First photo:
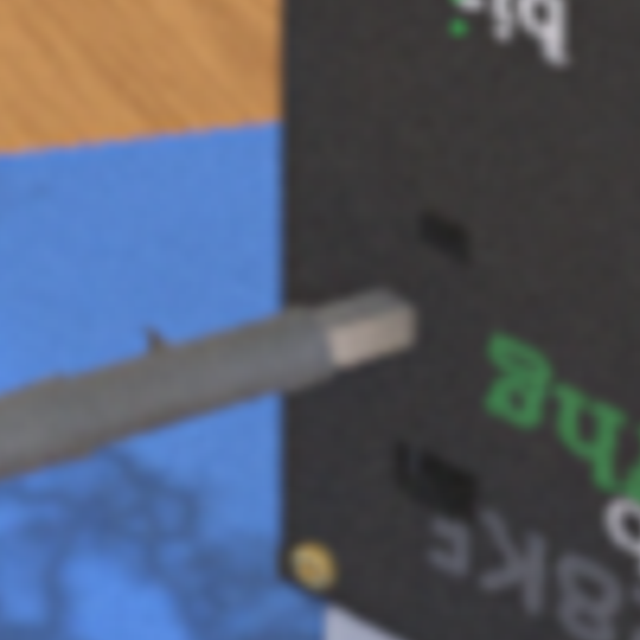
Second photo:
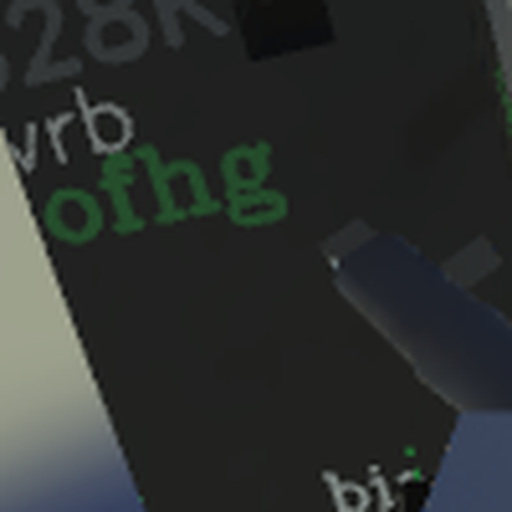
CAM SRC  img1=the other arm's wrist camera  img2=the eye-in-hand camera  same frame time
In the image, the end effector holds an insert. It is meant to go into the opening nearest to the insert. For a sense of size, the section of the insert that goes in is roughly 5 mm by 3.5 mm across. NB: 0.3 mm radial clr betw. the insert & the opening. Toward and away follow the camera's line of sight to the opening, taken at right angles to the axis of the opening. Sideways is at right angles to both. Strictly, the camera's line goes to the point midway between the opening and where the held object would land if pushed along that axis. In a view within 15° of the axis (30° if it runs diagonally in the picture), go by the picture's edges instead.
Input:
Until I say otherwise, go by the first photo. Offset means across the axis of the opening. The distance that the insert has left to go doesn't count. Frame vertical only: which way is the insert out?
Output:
Toward the bottom
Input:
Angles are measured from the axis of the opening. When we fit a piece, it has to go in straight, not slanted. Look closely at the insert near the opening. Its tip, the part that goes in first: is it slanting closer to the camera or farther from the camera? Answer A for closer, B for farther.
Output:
A
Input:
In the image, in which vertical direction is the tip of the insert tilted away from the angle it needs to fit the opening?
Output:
Down
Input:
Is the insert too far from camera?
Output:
Yes
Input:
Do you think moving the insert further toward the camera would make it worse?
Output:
No
